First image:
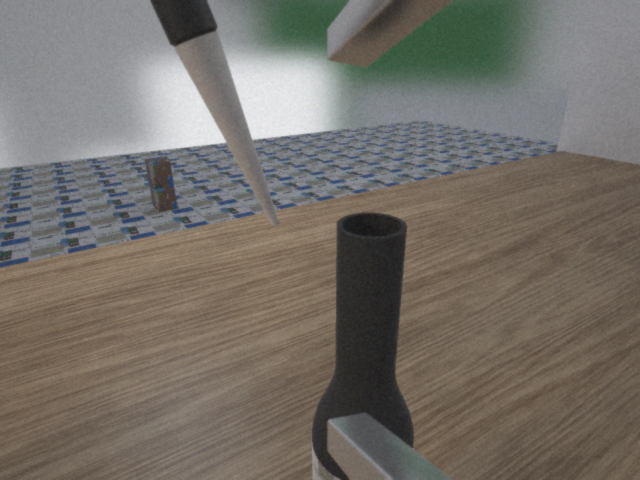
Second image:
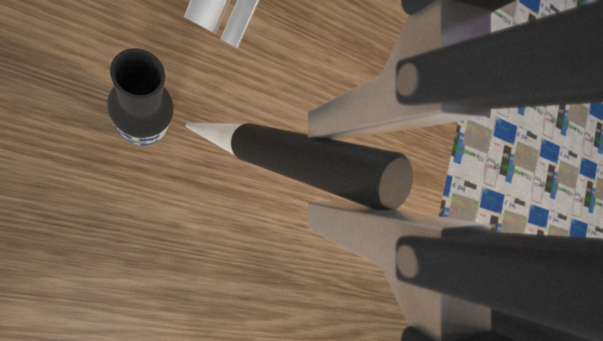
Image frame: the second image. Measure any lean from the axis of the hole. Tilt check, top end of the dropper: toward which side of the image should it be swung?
Left
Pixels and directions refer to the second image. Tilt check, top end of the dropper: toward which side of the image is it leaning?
Right
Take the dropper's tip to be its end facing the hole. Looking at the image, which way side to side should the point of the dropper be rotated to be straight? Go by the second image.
Right
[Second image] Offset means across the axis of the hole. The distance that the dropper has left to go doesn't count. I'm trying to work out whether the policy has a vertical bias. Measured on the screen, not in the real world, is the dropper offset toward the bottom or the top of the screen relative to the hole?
Bottom
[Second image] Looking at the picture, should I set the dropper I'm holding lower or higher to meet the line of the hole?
higher
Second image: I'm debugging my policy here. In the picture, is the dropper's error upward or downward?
Downward
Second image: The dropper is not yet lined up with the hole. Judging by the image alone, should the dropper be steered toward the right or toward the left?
Toward the left
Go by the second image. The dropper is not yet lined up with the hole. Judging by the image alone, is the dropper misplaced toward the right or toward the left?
Toward the right
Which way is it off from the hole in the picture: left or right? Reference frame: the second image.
Right
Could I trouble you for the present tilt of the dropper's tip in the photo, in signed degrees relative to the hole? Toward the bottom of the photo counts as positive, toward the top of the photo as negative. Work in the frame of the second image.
-11.5°
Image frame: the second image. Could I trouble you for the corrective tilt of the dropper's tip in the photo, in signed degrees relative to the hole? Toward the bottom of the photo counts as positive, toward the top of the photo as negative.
+11.5°
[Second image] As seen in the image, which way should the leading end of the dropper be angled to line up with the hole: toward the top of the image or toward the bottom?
bottom
